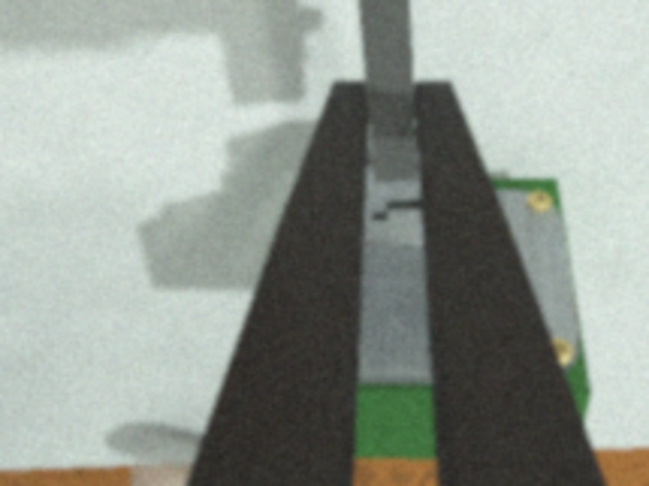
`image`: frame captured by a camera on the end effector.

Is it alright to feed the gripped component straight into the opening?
Not yet. Swing the gripped component's back end 2.5° right, pivoting on its tip. Move the gripped component 8.7 mm away from the camera. Then slide it straight in.
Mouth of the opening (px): [399, 199]
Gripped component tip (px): [398, 191]
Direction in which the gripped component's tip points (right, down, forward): [0.05, 0.75, 0.66]

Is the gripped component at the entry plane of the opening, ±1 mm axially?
No
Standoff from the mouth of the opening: 11.8 mm
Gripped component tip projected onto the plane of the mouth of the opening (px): [398, 229]
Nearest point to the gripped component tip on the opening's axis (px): [399, 161]
